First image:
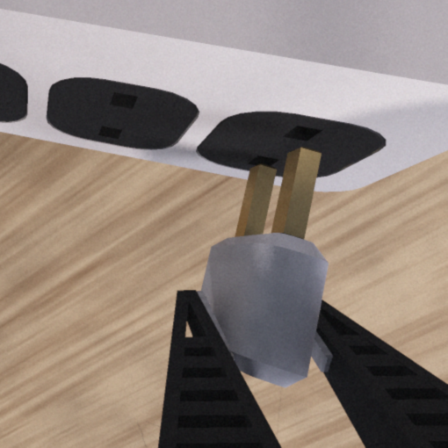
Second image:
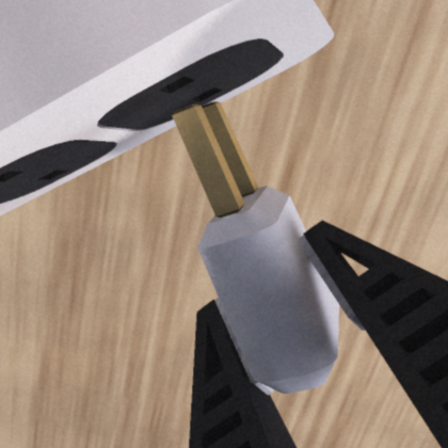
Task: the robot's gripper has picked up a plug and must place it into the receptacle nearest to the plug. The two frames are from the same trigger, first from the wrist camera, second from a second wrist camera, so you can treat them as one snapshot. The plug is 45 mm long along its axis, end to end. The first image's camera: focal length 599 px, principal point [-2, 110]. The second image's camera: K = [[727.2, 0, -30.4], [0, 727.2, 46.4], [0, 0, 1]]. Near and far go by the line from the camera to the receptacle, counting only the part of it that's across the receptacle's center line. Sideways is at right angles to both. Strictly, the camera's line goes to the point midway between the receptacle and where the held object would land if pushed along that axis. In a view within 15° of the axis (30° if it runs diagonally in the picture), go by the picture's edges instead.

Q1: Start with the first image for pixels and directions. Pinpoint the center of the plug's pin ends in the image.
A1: [282, 159]
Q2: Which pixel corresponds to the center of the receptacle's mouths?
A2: [281, 148]
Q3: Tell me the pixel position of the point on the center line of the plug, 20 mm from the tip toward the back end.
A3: [263, 247]
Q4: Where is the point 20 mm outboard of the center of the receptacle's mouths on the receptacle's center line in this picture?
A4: [276, 235]
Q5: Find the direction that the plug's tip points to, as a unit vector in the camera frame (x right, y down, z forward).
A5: [0.30, -0.93, 0.22]
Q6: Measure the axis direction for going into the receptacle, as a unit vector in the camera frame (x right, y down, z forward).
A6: [0.21, -0.92, 0.33]
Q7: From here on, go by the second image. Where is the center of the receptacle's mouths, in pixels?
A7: [193, 90]
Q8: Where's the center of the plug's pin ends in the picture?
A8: [197, 105]
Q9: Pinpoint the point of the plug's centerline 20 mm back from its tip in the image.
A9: [243, 211]
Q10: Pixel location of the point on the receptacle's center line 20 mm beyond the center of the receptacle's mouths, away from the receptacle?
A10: [247, 189]
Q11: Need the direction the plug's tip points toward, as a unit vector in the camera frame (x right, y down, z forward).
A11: [-0.34, -0.91, 0.22]
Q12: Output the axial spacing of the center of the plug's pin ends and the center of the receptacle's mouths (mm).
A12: 3.3
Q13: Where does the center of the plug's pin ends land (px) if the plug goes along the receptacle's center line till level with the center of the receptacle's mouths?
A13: [188, 90]
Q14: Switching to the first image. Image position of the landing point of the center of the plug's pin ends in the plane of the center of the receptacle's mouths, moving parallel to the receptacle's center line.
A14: [283, 145]
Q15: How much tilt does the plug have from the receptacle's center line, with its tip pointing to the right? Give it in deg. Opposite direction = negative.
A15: 8
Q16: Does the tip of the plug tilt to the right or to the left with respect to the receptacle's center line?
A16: Right
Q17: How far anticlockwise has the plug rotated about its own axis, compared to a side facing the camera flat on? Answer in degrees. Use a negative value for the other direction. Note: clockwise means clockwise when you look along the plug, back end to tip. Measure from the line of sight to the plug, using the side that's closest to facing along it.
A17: -19
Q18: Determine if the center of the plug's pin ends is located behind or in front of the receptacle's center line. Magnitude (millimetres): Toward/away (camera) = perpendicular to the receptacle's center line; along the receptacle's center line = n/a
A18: 2.0 mm in front
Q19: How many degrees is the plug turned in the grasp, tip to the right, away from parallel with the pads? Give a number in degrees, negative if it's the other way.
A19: 18
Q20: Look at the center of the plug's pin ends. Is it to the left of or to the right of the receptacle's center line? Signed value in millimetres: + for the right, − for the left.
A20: 0.4
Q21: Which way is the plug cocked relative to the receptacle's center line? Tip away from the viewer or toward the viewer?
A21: Toward
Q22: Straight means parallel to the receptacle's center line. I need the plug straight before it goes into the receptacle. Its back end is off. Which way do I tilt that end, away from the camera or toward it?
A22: Toward the camera.
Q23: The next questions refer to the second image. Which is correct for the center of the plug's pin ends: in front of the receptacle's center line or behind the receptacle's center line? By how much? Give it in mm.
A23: 1.9 mm in front
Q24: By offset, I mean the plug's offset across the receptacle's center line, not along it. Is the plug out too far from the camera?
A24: No
